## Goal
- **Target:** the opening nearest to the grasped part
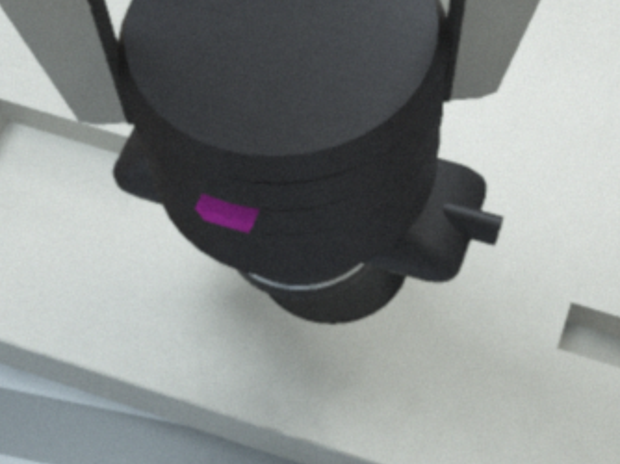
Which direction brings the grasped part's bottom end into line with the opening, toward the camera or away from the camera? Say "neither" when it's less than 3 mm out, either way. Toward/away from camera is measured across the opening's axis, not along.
away

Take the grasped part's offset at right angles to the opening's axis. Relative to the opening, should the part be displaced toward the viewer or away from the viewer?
Away from the viewer

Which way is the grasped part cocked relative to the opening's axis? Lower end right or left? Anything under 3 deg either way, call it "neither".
neither

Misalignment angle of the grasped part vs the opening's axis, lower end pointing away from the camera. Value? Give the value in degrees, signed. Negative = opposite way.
-1

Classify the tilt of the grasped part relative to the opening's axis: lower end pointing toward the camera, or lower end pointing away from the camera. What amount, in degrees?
toward, 1 deg

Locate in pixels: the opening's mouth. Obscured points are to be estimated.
(332, 254)

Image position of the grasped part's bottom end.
(304, 233)

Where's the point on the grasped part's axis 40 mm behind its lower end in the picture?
(286, 72)

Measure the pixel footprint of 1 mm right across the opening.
5.0

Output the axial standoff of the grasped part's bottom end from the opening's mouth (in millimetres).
26.0 mm

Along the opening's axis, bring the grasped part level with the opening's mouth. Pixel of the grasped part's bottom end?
(309, 303)

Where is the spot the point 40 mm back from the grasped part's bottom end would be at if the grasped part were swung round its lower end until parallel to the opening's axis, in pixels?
(293, 76)
